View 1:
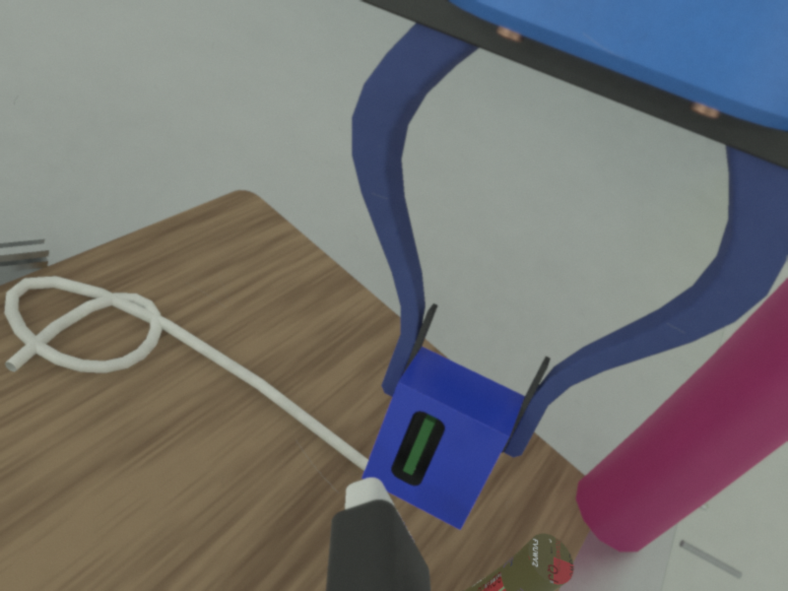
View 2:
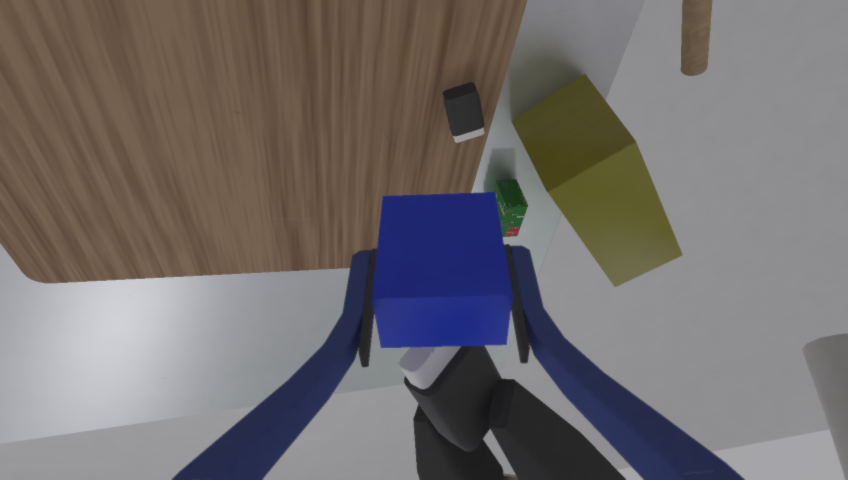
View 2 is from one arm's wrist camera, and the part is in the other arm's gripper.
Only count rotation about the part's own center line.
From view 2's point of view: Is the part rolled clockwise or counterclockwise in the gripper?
Clockwise

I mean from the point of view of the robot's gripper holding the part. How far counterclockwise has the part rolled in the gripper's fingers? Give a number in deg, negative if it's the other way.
23.3

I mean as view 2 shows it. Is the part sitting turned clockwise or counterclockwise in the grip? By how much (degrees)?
23.3 degrees clockwise

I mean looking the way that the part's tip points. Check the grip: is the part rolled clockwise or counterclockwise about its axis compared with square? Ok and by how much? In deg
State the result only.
23.3 degrees counterclockwise
